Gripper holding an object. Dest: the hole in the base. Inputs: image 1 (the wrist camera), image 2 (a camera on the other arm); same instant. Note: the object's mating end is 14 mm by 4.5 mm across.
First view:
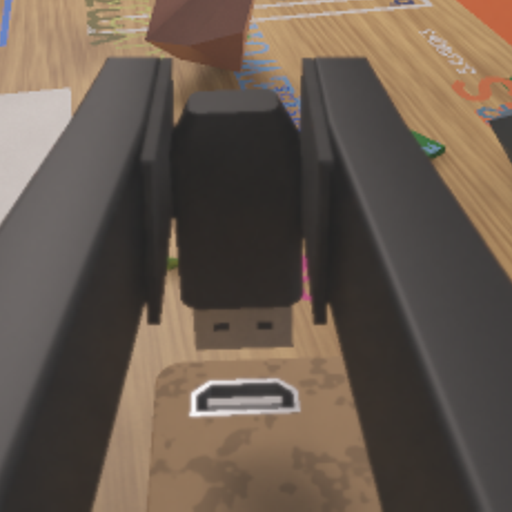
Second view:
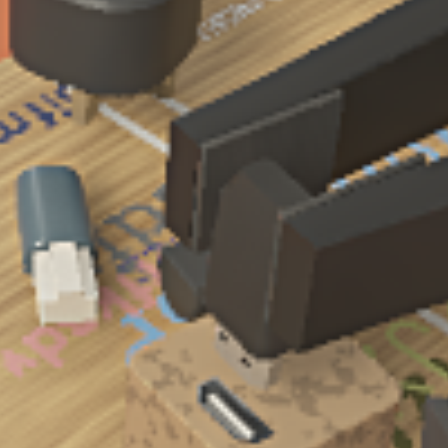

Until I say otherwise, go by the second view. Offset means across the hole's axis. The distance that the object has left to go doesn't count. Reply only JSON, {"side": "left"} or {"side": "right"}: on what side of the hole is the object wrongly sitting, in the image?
{"side": "right"}
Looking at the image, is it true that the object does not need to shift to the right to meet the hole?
Yes
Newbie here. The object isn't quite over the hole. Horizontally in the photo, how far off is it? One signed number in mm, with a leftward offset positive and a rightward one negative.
-0.6 mm
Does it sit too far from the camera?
Yes.
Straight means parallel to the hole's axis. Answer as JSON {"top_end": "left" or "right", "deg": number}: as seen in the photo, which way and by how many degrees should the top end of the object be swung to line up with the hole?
{"top_end": "left", "deg": 2}
